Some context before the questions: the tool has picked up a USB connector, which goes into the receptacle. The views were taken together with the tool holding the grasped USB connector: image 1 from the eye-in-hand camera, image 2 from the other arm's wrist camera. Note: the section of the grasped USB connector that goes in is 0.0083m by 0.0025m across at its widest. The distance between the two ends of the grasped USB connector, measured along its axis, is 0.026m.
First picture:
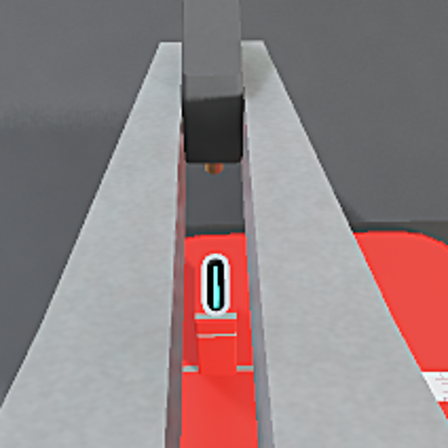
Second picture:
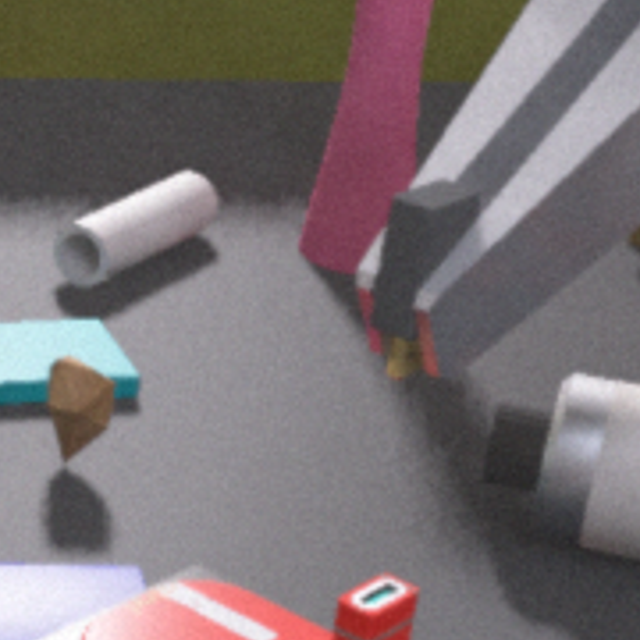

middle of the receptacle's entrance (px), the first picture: x=215, y=284
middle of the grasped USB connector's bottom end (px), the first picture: x=213, y=146
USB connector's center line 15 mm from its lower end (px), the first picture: x=212, y=84
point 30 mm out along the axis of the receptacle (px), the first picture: x=213, y=194
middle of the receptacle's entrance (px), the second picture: x=378, y=594
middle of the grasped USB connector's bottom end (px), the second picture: x=407, y=369
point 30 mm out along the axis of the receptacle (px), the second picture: x=410, y=414
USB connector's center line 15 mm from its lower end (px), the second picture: x=424, y=270
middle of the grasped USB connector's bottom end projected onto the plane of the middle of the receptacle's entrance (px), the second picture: x=367, y=600
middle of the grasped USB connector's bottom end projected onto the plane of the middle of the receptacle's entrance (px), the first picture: x=215, y=267
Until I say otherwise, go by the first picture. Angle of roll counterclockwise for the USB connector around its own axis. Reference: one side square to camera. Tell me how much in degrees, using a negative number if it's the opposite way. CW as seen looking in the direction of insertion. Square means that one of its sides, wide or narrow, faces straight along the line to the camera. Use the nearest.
0
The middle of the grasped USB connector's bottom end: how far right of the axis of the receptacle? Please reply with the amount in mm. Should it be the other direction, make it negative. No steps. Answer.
0
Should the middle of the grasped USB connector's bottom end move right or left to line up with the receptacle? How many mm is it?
0 mm
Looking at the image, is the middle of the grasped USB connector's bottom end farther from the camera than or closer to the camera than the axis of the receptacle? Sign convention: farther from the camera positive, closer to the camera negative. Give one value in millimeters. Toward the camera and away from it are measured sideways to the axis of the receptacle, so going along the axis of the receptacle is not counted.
3
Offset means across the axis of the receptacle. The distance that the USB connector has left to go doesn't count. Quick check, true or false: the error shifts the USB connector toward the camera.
False
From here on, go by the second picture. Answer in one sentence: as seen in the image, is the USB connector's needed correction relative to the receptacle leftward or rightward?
Its needed correction is rightward.
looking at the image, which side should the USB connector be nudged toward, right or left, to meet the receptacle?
right
